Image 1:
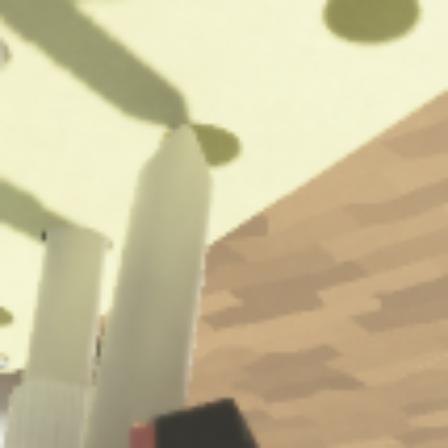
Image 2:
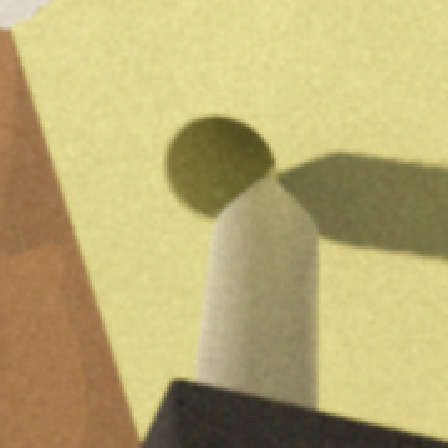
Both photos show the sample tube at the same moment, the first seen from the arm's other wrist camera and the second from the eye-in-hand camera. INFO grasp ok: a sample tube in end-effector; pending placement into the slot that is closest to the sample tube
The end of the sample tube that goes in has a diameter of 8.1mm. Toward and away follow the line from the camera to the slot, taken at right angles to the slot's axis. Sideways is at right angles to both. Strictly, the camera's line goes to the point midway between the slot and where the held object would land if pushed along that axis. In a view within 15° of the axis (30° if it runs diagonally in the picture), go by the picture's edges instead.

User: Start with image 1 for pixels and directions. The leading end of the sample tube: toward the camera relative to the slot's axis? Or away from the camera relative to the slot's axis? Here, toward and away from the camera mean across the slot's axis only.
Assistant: Toward
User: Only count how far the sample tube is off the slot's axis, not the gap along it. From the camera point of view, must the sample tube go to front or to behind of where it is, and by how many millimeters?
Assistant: To behind, 3.6 mm
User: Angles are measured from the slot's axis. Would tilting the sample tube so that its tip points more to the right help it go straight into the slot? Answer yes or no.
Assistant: no
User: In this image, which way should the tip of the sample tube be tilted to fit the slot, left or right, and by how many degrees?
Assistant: Left, 4.3 degrees
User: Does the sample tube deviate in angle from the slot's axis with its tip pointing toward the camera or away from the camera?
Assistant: Away
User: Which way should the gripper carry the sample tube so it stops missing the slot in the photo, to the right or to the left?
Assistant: It should carry it to the right.
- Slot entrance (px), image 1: (200, 147)
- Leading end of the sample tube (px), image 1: (184, 131)
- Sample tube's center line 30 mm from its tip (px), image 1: (141, 381)
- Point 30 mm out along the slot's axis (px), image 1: (185, 421)
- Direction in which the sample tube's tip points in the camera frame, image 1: [0.14, -0.61, 0.78]
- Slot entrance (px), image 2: (221, 170)
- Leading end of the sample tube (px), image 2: (267, 189)
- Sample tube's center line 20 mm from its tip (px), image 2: (258, 348)
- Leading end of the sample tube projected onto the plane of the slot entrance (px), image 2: (268, 187)
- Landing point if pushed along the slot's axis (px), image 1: (184, 128)
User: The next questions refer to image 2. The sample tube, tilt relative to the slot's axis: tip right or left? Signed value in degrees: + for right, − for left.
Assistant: -10.3
